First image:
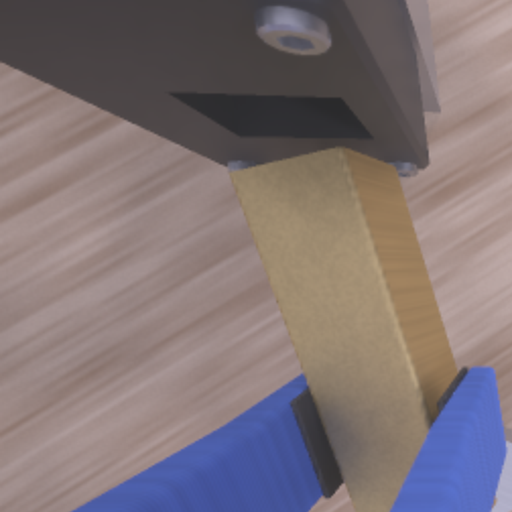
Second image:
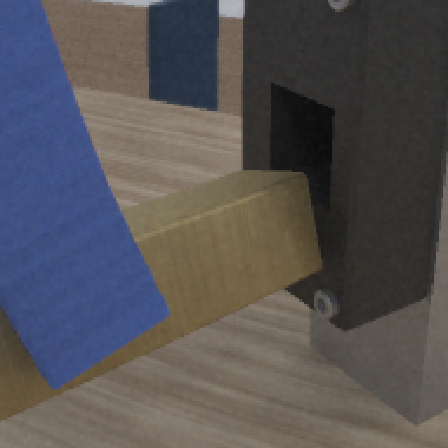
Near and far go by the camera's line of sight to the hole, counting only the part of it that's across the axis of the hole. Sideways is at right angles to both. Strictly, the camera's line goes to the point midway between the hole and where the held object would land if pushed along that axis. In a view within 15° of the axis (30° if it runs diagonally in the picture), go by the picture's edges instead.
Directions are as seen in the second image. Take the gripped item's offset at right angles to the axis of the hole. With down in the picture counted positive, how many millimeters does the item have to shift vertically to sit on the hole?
-13.1 mm
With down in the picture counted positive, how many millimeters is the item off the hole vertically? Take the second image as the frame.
13.1 mm
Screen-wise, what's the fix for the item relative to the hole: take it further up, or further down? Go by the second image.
Take it further up on the screen.
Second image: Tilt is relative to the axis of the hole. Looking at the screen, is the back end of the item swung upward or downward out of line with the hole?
downward
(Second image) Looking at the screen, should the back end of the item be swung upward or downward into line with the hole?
upward
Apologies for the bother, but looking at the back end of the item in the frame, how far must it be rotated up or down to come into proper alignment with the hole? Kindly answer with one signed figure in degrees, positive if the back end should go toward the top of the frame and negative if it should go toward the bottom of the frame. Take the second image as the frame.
+4°
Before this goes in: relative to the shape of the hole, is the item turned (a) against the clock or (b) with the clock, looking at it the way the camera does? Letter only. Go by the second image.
a
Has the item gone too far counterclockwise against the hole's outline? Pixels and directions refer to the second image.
Yes
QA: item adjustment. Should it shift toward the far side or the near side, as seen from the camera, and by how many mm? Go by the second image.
Near side, 7.4 mm
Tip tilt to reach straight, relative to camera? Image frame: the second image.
8° toward the camera.
